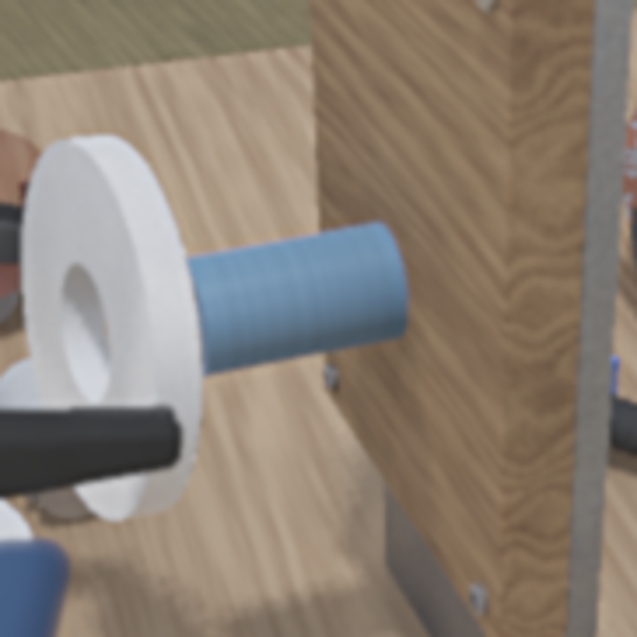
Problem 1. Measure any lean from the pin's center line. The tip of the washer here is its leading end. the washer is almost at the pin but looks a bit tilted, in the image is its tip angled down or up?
its tip is angled down.
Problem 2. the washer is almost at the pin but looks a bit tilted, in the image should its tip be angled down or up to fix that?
its tip should be angled up.
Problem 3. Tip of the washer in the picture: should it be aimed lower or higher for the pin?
higher
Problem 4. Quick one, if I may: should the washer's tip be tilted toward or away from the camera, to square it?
Toward
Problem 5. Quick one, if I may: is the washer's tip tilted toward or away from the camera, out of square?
Away
